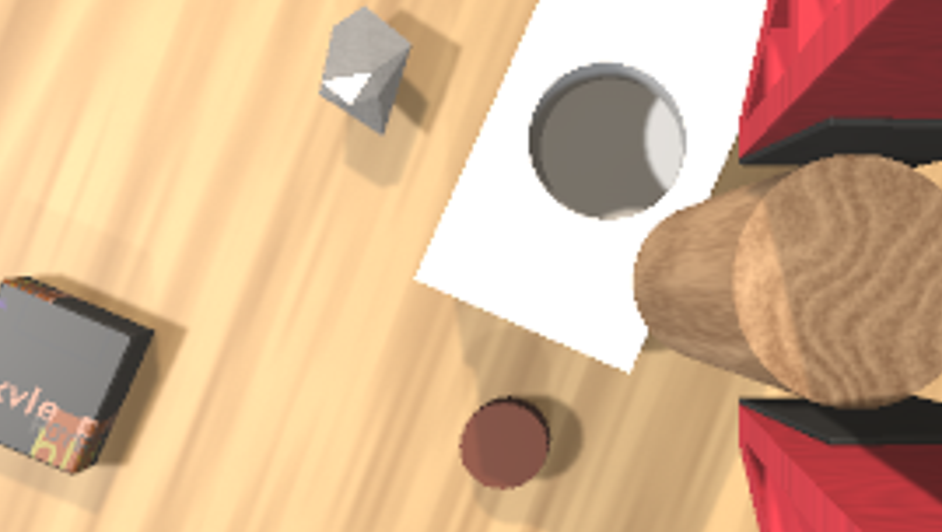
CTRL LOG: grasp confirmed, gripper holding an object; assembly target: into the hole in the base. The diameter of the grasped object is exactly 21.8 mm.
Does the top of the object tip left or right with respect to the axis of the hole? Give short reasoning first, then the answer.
Tip at (710, 281)
50 mm back along its center line: (782, 281)
If it were straight, that would be at (730, 300)
The difference has a component of 51.4 px right
At about 9.36 px/mm, that's 51.4 / 9.36 = 5.5 mm
Its top leans asin(5.5 / 50) = 6° that way, so its tip points left
Final answer: Right
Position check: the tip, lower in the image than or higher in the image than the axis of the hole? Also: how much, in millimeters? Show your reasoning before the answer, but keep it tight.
Tip at (710, 281), hole at (607, 141)
Gap along the axis ≈ 44.0 mm
Pushed straight in, it lands at (699, 270)
Its miss has a component of 129.6 px toward the bottom of the picture
Scale that way ≈ 6.0 px/mm
Offset = 129.6 / 6.0 = 21.6 mm
Final answer: Lower, 21.6 mm
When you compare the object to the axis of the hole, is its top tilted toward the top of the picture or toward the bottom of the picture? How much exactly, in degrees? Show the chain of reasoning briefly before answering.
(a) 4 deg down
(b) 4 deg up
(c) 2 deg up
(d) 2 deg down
Tip at (710, 281)
50 mm back along its center line: (782, 281)
If it were straight, that would be at (730, 300)
The difference has a component of 18.9 px toward the top of the picture
At about 9.37 px/mm, that's 18.9 / 9.37 = 2.0 mm
Its top leans asin(2.0 / 50) = 2° that way, so its tip points toward the bottom of the picture
Final answer: c
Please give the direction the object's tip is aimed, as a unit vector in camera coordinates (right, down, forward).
[-0.19, 0.00, 0.98]
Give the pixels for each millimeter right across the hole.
6.1
